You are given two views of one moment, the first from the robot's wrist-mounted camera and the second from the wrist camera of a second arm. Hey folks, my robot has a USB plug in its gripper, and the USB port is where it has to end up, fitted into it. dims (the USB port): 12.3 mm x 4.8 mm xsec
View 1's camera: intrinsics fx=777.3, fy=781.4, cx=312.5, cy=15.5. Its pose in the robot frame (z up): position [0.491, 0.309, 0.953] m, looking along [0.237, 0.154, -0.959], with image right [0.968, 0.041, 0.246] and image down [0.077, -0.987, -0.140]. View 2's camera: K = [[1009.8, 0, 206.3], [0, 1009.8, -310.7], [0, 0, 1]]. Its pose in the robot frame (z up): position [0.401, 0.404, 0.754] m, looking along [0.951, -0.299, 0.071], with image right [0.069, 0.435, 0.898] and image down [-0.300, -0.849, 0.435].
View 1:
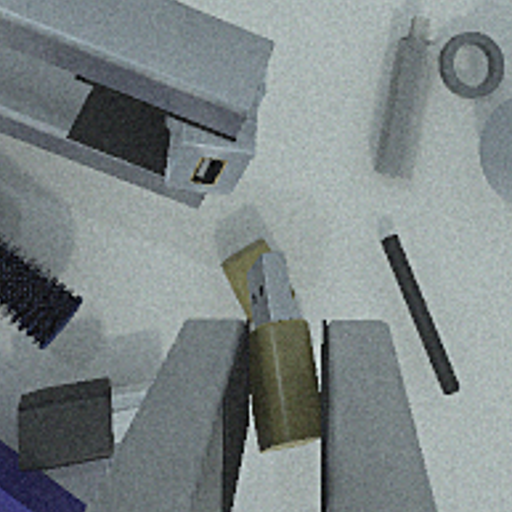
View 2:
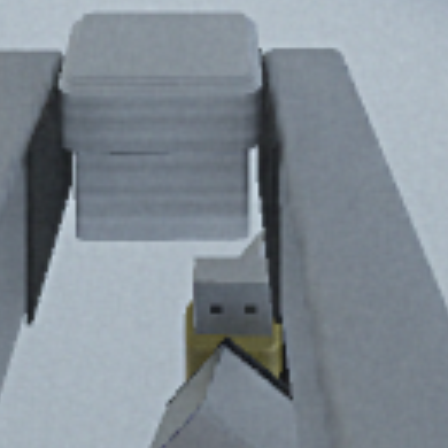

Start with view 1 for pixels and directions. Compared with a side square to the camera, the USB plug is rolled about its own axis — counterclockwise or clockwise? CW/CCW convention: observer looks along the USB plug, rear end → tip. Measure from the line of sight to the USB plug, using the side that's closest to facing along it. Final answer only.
clockwise

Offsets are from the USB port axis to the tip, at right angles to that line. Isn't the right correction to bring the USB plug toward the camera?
No

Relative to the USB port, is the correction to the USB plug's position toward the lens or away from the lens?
Away from the lens

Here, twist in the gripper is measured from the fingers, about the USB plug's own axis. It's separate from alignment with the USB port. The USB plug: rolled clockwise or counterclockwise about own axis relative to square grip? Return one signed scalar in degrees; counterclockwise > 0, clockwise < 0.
-17

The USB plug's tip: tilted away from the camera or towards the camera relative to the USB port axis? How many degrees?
towards, 3 degrees

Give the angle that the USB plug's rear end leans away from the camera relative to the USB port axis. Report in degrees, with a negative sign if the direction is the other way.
+3

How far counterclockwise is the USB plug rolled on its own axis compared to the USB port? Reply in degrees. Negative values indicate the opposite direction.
+1

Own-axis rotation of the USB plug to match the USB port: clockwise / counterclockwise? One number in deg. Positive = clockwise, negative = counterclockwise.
+1
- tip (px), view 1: (264, 261)
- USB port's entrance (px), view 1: (207, 171)
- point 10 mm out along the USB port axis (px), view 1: (203, 218)
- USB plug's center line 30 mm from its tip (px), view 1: (291, 444)
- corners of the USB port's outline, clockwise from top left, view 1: (202, 157), (225, 161), (213, 184), (191, 181)
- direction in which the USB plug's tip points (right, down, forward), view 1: [-0.18, -0.83, 0.52]
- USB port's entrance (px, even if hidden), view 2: (164, 201)
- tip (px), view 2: (233, 269)
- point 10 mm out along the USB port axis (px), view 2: (165, 264)
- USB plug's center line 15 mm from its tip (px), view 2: (232, 334)
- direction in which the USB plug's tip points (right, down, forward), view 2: [0.00, -0.91, -0.41]
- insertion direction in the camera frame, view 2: [0.00, -0.98, -0.21]
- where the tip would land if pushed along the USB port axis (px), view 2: (233, 149)
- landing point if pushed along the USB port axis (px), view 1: (269, 159)

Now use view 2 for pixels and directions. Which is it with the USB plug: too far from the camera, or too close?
Too far from the camera, 10.6 mm.
